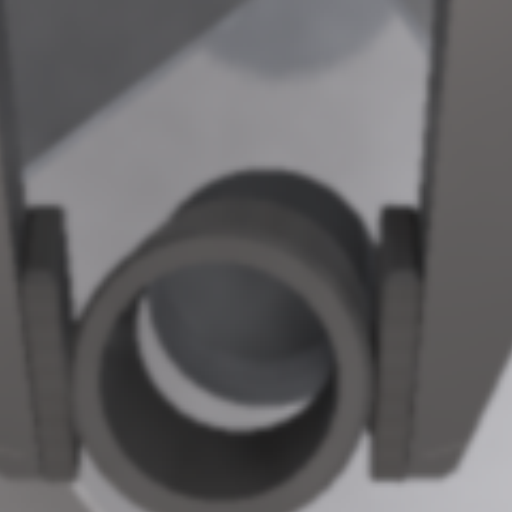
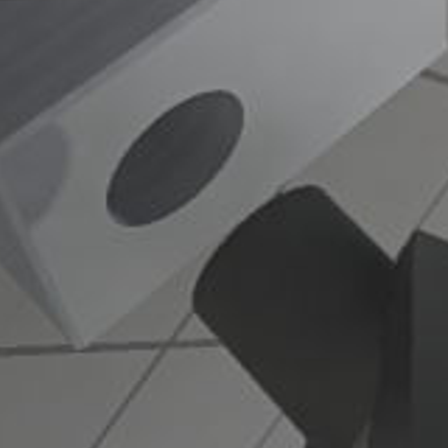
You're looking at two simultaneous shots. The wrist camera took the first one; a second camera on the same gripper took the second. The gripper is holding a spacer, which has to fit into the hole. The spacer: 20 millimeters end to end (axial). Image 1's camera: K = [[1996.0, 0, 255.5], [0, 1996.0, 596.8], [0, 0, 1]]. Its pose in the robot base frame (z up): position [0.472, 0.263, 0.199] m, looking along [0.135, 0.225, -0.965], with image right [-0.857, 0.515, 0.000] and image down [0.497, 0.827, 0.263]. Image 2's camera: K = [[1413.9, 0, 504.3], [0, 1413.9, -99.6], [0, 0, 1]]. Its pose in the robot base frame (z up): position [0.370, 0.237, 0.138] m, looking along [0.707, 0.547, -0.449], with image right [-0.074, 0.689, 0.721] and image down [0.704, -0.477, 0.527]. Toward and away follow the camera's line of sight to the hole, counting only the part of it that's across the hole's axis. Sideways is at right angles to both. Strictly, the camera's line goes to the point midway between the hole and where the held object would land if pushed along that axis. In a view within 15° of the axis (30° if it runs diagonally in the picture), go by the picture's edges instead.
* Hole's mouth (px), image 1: (265, 289)
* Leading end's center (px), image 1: (239, 329)
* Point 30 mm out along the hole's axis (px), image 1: (268, 359)
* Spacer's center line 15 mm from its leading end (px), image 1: (224, 368)
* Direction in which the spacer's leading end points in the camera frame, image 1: [0.04, -0.26, 0.96]
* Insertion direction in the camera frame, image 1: [0.00, -0.26, 0.96]
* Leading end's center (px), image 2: (261, 252)
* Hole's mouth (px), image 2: (177, 159)
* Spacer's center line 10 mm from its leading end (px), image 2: (335, 331)
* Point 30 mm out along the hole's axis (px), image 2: (406, 384)
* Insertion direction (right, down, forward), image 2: [-0.72, -0.53, 0.45]
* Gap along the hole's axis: 11.7 mm
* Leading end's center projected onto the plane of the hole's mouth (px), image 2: (179, 170)
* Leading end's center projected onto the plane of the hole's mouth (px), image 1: (240, 304)
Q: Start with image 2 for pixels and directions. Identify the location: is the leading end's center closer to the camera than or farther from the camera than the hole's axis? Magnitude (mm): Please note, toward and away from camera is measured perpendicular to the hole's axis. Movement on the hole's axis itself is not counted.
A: 1.7 mm farther
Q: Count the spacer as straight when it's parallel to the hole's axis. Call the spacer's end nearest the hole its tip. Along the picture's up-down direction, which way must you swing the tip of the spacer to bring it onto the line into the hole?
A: Downward
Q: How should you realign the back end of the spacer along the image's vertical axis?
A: Tilt it up
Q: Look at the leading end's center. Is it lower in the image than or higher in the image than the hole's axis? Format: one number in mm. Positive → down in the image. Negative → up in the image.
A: 0.6
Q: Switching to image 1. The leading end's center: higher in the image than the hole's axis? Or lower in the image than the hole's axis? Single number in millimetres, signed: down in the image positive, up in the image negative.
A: 0.9
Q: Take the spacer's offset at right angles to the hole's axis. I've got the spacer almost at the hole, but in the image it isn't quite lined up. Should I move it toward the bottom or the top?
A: top
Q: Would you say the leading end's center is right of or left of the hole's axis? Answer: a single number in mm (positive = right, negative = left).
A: -1.6
